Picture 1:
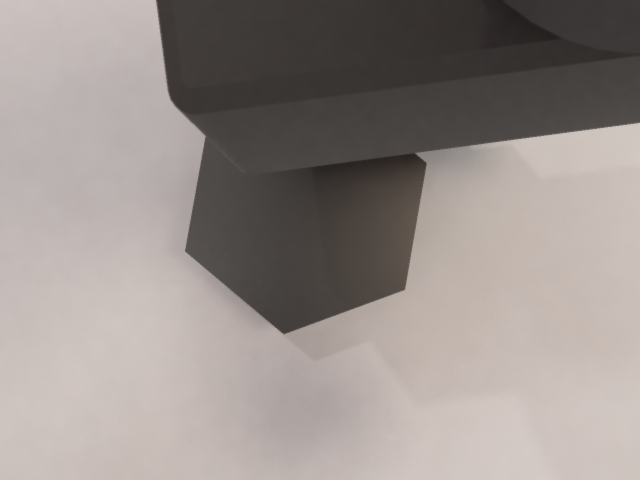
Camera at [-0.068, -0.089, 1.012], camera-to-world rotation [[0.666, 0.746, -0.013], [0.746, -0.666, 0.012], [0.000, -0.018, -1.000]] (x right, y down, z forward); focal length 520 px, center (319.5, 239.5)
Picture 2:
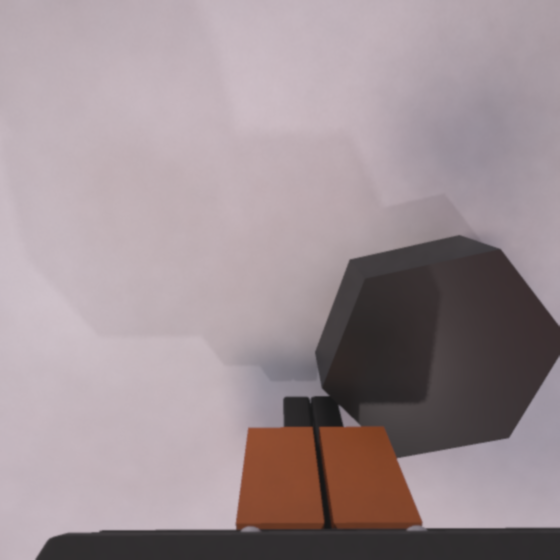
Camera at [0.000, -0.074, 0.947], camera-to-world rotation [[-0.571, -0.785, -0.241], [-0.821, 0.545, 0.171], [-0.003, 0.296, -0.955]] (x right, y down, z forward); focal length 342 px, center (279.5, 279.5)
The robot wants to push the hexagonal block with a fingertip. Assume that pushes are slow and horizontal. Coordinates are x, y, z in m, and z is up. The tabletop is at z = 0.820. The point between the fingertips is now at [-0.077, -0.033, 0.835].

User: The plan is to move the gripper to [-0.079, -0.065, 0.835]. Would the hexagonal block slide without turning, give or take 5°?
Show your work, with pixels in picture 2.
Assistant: The push goes from [309, 409] to [385, 371].
In picture 2, it goes mostly right.
The center of mass is at [427, 346]. Projected to the push's height, it's at [430, 350].
The push's line passes through the center of mass.
Pushing right, through the center of mass, slides it with almost no turn.
Answer: Yes

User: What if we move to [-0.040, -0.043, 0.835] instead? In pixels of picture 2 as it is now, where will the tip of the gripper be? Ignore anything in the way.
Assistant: [275, 323]

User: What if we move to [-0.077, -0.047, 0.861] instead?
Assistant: [354, 443]

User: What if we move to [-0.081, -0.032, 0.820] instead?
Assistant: [309, 391]
